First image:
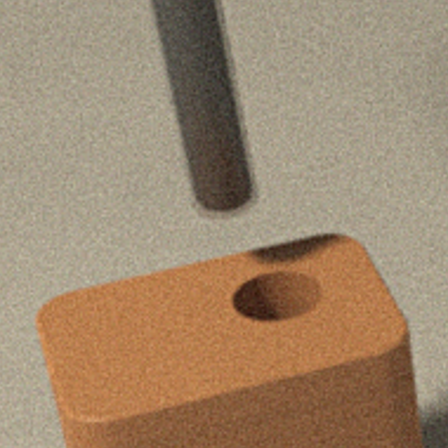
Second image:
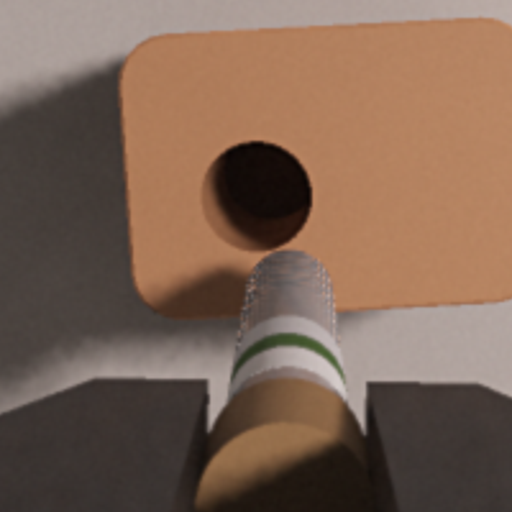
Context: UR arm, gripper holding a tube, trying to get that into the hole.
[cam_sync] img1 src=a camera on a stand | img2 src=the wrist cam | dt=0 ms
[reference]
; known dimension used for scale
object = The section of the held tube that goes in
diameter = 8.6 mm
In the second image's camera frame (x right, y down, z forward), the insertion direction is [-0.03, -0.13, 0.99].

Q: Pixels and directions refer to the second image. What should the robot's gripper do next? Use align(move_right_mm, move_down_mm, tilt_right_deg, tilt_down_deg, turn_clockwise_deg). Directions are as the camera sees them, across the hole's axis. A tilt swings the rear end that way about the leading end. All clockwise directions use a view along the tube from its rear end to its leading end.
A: align(-3.6, -8.6, -2, -1, 0)
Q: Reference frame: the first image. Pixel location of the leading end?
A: (226, 203)
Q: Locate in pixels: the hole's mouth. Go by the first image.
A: (277, 296)
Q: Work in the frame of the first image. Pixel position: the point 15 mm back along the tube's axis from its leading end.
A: (204, 99)
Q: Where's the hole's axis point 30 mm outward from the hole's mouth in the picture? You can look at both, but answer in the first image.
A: (244, 87)
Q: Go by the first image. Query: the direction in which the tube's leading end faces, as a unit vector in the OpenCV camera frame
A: [0.04, 0.80, 0.59]
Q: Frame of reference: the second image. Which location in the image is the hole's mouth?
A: (256, 196)
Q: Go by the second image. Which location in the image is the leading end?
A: (289, 291)
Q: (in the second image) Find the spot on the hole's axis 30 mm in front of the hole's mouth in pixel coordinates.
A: (241, 222)
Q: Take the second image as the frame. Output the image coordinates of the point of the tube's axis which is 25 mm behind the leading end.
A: (288, 331)
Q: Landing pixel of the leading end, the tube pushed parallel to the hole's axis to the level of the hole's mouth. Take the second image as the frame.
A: (292, 279)
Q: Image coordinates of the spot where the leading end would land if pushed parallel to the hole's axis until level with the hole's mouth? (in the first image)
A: (237, 267)
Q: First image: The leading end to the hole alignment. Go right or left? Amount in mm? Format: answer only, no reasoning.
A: 4 mm right
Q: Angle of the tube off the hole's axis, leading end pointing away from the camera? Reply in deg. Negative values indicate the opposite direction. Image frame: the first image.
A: -1.0
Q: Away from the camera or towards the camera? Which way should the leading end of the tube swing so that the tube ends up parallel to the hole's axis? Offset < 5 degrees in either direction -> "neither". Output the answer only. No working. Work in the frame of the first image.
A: neither
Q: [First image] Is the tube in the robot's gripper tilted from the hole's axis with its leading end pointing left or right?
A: right
